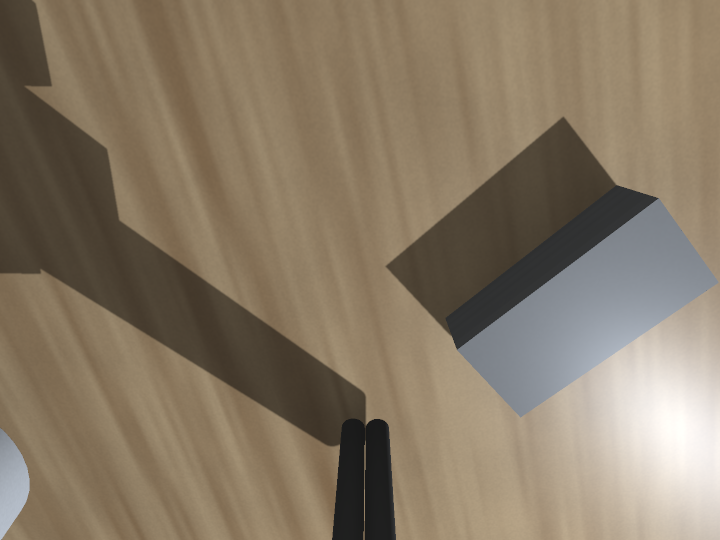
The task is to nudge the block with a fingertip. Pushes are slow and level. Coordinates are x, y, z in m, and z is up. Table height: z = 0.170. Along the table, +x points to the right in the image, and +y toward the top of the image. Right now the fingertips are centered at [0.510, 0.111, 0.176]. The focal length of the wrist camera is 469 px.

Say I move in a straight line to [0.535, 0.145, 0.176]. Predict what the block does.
It slides, and turns clockwise by about 15° (seen from above).

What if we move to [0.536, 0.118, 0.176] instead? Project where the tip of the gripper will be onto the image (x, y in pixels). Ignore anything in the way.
[470, 425]
